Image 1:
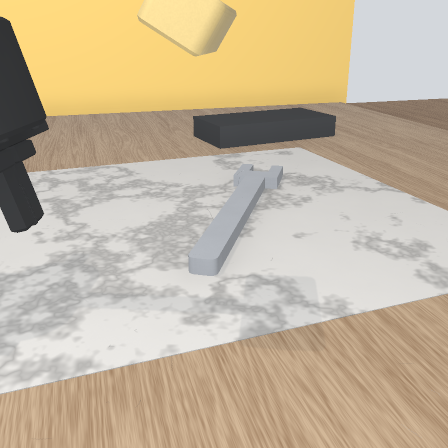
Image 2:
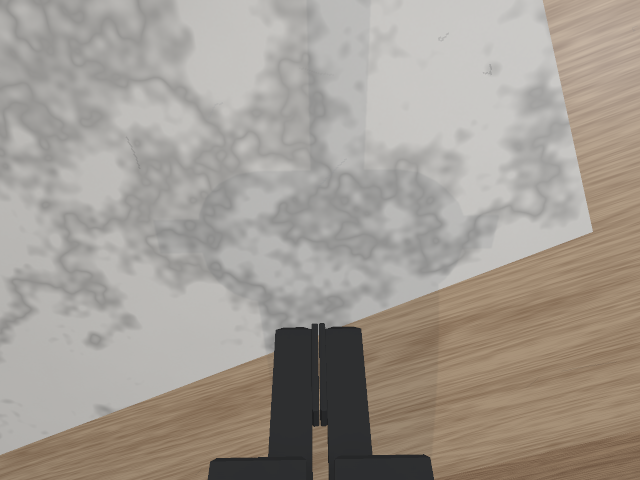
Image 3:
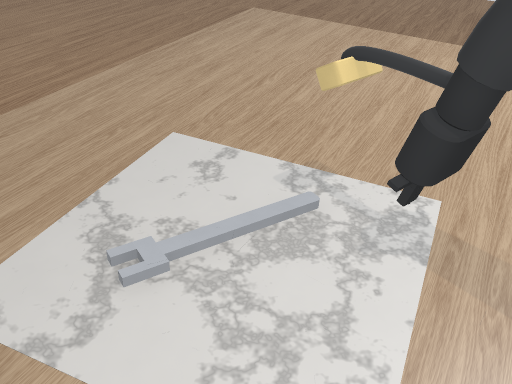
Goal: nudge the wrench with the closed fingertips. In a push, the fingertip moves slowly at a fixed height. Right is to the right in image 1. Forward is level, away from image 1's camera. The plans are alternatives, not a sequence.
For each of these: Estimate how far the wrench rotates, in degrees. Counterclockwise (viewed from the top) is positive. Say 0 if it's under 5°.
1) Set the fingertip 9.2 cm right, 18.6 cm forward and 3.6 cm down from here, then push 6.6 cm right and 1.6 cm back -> -20
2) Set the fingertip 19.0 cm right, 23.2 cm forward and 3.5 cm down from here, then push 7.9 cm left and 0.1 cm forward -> 23
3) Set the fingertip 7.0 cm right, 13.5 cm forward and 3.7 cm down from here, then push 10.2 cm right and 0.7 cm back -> 24
